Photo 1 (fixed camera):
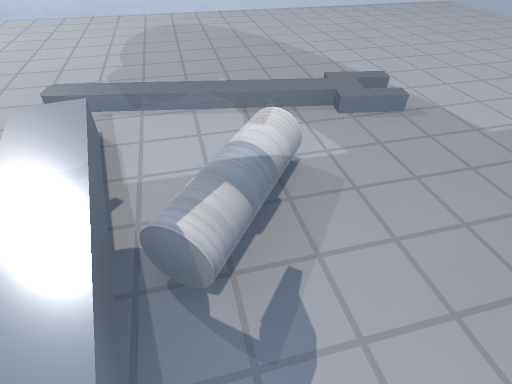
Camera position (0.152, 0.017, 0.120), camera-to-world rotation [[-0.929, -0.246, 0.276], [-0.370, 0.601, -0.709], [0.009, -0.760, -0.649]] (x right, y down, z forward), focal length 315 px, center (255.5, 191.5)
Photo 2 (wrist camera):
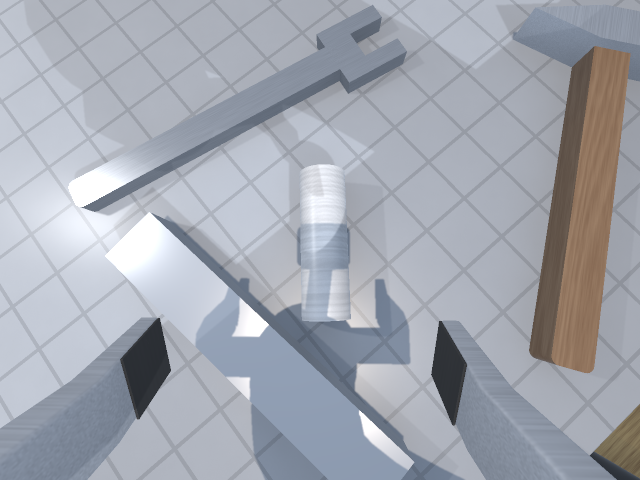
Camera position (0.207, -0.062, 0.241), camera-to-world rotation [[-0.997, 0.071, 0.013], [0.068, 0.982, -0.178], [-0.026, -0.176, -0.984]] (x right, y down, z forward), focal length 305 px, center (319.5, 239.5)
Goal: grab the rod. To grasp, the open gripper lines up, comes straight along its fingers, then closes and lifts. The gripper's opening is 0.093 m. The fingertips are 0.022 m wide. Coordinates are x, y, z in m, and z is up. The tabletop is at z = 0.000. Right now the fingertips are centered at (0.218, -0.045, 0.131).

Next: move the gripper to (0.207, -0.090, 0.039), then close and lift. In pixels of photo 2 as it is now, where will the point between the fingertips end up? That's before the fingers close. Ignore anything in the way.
(324, 251)

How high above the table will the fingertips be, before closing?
0.039 m

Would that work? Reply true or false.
false

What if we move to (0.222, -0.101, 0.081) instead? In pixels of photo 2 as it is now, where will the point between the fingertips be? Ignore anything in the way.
(295, 223)

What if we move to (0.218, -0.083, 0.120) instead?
(296, 243)

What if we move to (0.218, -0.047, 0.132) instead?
(298, 338)

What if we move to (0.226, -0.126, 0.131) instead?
(268, 132)
